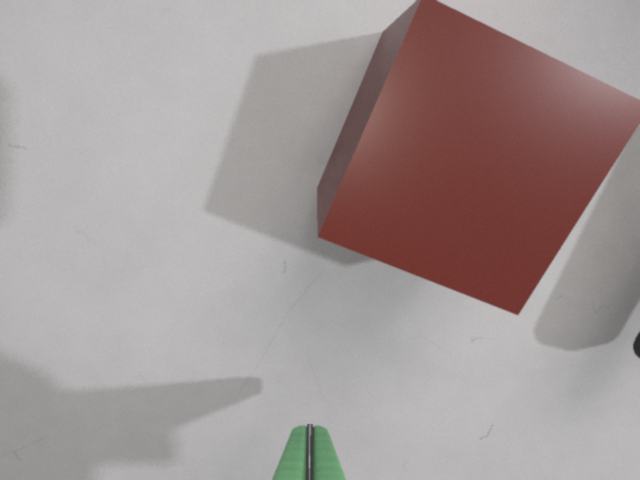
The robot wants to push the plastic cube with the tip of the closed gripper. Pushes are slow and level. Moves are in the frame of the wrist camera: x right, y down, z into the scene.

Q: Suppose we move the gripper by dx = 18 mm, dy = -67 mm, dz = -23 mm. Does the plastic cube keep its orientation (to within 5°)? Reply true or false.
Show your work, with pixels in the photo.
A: The push goes from [309, 432] to [379, 204].
In the photo, it goes mostly up.
The center of mass is at [442, 157]. Projected to the push's height, it's at [449, 160].
The push's line passes left of the center of mass.
Pushing up, left of the center of mass, turns it clockwise.
Answer: false

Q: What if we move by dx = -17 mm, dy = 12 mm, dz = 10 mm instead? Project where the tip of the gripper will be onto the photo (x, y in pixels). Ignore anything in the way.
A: [257, 456]

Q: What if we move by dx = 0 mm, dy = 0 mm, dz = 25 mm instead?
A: [311, 401]

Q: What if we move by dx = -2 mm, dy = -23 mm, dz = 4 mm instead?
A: [304, 352]
